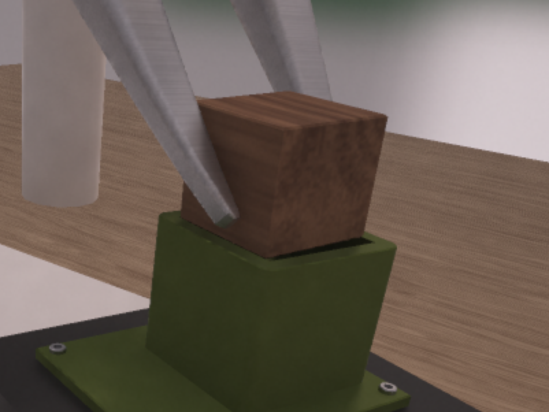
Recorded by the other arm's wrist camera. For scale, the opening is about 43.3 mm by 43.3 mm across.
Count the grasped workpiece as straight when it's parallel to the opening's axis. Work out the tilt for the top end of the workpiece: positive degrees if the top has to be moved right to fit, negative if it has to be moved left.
+2°
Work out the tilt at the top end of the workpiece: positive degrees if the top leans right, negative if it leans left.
-2°
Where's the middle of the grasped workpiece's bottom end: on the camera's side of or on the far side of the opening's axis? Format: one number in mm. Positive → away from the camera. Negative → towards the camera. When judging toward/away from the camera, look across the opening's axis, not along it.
-2.6
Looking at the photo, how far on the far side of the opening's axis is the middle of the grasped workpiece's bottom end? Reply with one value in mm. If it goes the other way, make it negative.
-2.6
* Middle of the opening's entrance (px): (274, 229)
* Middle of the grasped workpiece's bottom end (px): (269, 227)
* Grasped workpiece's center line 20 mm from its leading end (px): (278, 163)
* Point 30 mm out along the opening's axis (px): (292, 131)
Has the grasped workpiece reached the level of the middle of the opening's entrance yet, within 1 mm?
Yes
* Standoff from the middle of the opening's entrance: 0.9 mm
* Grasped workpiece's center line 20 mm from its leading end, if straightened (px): (280, 163)
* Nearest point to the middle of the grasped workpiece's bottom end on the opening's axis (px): (275, 226)
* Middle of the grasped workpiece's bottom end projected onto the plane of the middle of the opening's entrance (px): (269, 230)
